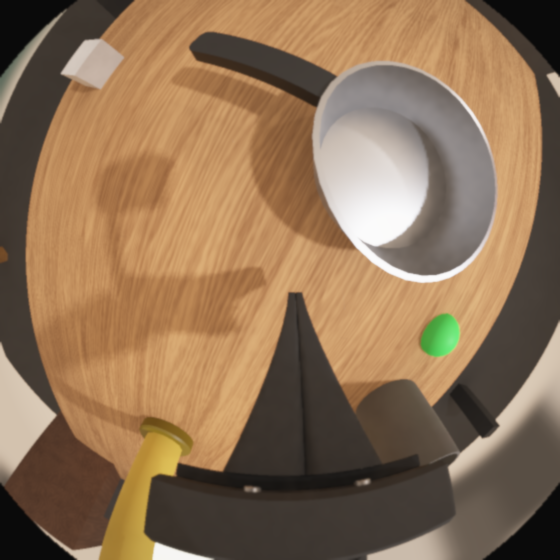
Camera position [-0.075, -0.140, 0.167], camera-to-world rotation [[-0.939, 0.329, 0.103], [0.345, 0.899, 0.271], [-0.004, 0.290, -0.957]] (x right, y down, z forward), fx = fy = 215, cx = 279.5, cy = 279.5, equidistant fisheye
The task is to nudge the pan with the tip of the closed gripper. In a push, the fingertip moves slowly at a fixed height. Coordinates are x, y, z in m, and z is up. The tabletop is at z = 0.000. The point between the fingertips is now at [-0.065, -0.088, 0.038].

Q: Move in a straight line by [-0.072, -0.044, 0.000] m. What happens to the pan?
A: It slides along with almost no turn.

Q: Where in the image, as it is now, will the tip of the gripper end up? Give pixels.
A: [378, 199]
